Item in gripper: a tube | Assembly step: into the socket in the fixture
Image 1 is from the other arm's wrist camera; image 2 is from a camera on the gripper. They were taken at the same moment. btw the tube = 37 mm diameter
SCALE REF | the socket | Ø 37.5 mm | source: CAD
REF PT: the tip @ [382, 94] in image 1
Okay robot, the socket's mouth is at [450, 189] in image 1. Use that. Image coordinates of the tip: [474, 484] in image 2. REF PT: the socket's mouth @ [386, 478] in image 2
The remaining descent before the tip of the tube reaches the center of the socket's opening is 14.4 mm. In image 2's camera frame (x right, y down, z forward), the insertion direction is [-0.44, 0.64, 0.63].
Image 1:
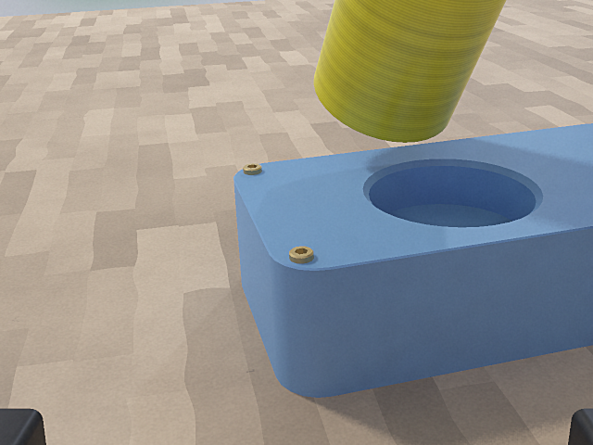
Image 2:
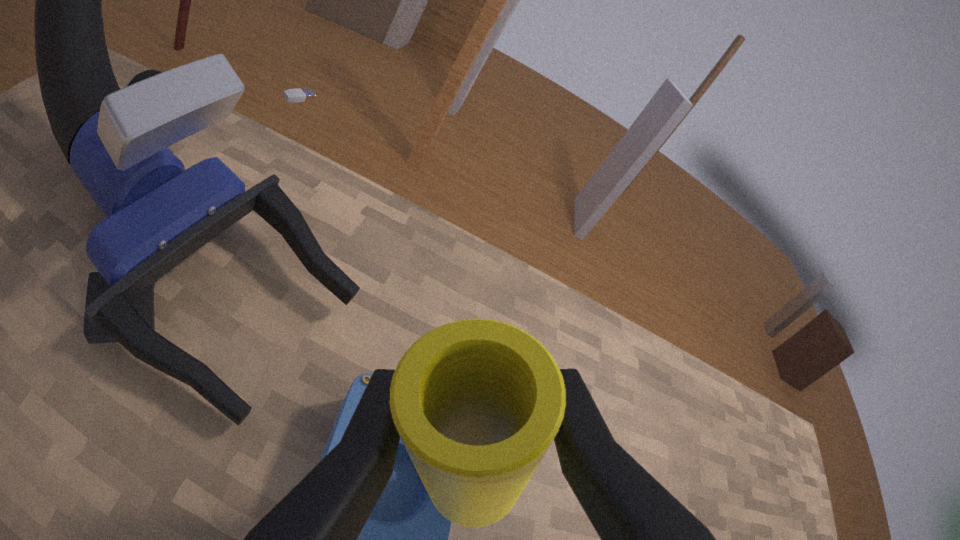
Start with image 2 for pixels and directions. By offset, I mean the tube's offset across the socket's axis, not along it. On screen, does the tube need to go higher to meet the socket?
Yes
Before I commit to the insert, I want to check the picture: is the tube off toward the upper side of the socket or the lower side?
It's off toward the lower side in the picture.
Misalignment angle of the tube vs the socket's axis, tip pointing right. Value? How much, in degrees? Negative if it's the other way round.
+26
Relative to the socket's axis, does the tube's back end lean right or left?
Left
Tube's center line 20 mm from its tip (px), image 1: [407, 28]
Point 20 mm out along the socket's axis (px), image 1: [456, 104]
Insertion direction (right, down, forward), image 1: [0.03, 0.90, 0.43]
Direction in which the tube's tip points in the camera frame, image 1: [-0.20, 0.66, 0.72]
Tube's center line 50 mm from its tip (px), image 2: [475, 453]
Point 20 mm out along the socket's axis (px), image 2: [401, 467]
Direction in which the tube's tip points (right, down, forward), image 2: [0.00, 0.66, 0.75]
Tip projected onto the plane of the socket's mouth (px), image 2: [459, 492]
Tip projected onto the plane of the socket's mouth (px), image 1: [381, 146]
